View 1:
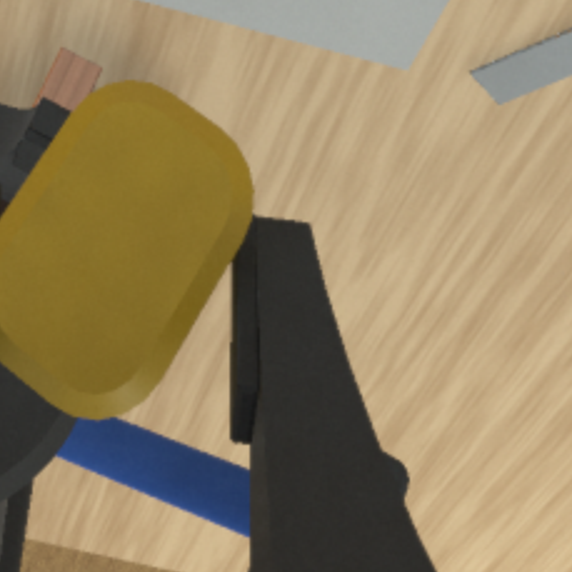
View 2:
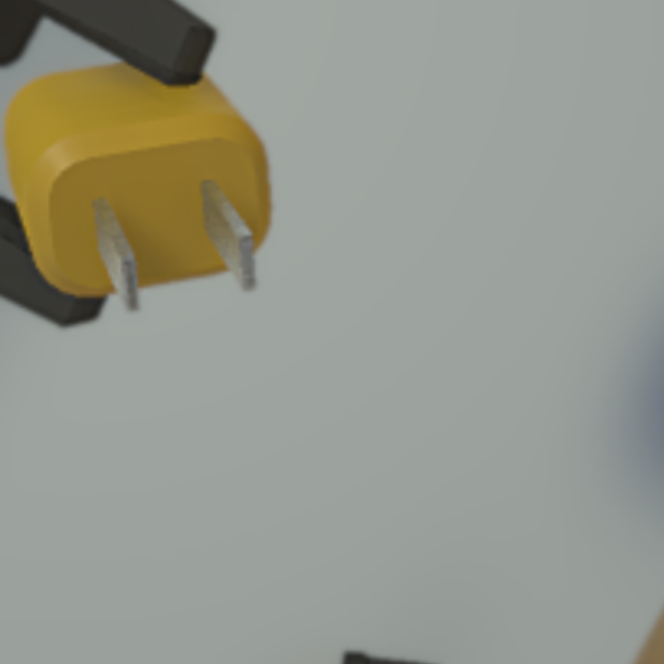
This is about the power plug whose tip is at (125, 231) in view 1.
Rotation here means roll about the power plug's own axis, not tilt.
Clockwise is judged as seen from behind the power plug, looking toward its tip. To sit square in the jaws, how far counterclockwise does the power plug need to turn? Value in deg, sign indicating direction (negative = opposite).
28.3
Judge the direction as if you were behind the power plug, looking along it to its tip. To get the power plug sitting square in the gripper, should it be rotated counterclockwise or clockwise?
counterclockwise
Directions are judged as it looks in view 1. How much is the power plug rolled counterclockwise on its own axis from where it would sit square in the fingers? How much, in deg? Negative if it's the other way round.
-28.3
